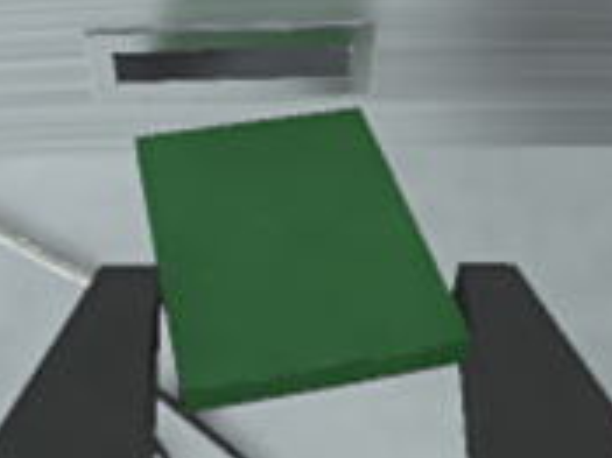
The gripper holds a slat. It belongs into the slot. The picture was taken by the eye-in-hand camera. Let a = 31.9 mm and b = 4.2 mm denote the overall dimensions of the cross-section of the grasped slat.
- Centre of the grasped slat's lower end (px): x=249, y=132
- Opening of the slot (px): x=230, y=65
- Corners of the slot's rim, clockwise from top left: x=111, y=54, x=349, y=47, x=348, y=77, x=116, y=83
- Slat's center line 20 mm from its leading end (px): x=281, y=228
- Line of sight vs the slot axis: 39 degrees
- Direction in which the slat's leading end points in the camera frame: [-0.21, -0.66, 0.72]
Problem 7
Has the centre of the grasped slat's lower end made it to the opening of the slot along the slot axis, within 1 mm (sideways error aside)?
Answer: No
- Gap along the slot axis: 7.1 mm
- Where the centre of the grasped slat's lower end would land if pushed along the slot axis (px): x=249, y=98
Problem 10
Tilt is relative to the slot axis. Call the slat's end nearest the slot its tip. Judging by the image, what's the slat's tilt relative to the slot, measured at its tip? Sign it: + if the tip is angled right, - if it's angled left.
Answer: -12°
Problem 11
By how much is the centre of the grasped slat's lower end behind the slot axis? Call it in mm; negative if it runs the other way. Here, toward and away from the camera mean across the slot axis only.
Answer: 6.2
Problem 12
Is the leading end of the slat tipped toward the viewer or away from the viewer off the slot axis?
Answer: Away
